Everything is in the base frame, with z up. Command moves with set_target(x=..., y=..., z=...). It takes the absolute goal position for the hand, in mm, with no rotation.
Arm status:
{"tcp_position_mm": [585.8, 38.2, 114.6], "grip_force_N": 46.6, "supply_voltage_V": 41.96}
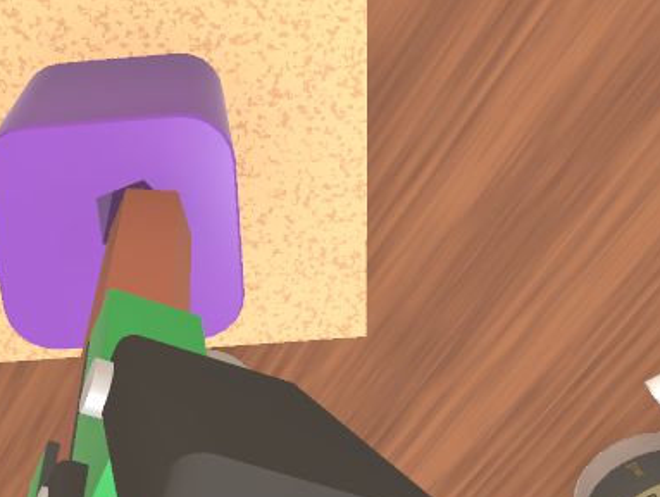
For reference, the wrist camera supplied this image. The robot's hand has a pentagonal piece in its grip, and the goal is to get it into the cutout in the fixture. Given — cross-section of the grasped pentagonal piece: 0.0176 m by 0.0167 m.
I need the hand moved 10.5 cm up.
set_target(x=585.8, y=38.2, z=219.6)
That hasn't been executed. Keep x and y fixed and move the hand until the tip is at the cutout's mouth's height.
set_target(x=585.8, y=38.2, z=112.9)
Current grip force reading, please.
46.6 N
